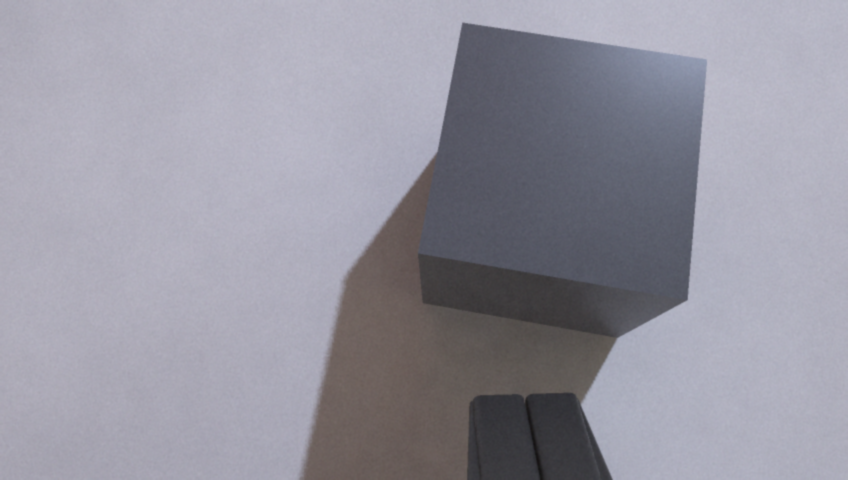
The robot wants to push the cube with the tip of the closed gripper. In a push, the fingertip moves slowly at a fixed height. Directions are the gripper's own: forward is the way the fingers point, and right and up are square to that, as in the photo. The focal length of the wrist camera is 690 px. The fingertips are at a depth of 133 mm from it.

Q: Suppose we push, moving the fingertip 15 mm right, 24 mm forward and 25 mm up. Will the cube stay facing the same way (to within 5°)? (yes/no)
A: no
